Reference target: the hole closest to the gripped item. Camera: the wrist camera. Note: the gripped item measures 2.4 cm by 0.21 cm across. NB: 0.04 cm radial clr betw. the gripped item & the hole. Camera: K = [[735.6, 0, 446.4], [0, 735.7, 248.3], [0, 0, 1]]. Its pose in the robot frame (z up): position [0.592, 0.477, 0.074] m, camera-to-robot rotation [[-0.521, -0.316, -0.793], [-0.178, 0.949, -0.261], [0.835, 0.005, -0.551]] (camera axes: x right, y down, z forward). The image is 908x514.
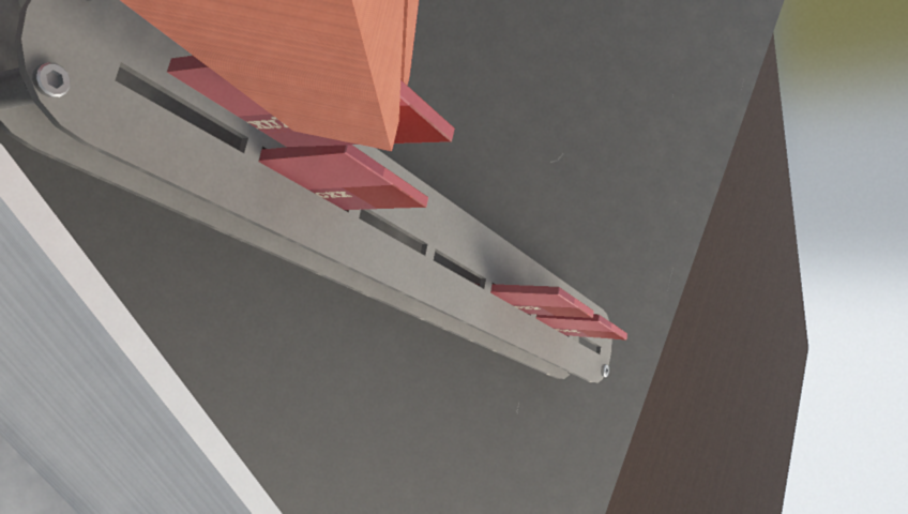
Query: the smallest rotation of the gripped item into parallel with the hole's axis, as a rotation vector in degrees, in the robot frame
[2, 2, 0]
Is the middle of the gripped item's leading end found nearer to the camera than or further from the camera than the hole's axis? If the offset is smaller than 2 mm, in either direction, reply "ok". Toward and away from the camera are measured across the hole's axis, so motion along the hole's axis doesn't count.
ok
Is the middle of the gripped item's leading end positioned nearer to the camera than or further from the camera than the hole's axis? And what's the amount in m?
0.0003 m further
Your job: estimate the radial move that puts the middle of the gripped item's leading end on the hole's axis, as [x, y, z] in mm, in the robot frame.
[0.4, 0.0, 0.0]
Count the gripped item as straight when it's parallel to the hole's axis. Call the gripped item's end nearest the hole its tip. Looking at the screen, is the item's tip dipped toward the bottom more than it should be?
No
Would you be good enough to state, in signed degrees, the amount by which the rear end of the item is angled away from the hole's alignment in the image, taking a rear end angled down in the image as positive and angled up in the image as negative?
+3°
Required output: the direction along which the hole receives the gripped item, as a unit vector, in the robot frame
[0.00, 0.00, -1.00]
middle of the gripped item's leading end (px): [232, 106]
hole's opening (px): [187, 111]
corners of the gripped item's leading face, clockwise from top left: [170, 58], [288, 134], [285, 146], [165, 72]
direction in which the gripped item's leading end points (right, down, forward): [-0.84, -0.05, 0.54]
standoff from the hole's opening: 0.0100 m
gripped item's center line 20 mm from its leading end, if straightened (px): [333, 91]
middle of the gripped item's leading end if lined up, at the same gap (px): [230, 105]
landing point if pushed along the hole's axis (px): [189, 112]
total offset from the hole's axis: 0.0004 m
